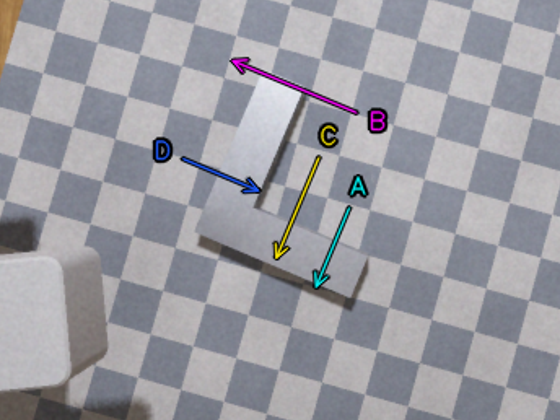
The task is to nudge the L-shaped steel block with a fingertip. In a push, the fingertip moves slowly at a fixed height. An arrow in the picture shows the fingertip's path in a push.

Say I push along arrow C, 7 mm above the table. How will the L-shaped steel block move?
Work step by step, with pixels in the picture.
The push goes from (318, 157) to (276, 257).
In the picture, it goes mostly down.
The center of mass is at (272, 197).
The push's line passes right of the center of mass.
Pushing down, right of the center of mass, turns it clockwise.
Answer: It slides, and turns clockwise by about 10° (seen from above).
